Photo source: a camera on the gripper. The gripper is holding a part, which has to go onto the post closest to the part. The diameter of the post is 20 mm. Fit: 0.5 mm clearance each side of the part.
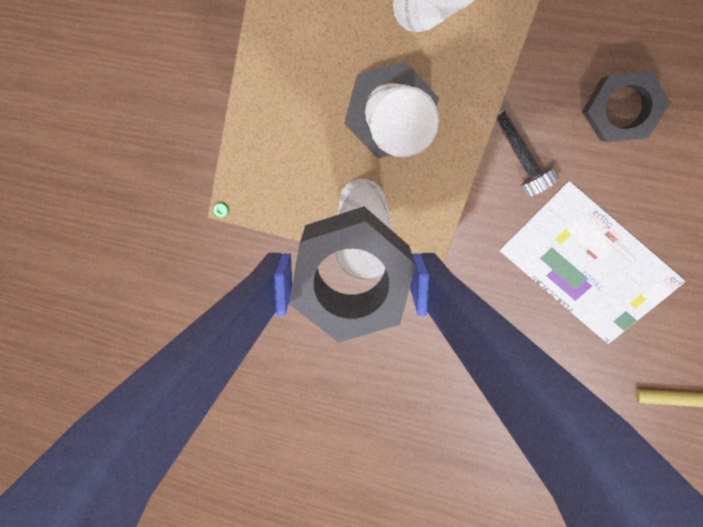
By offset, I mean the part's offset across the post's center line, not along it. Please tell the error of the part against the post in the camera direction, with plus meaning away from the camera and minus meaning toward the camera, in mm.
+2.9 mm
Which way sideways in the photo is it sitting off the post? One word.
left
